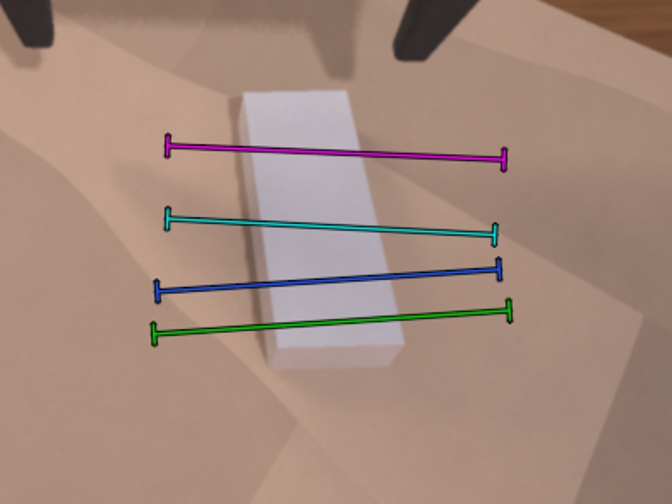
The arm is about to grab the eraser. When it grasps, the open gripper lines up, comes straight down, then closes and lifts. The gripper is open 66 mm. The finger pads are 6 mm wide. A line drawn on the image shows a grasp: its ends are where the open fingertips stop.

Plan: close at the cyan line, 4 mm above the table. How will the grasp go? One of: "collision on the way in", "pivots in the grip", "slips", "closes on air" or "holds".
holds
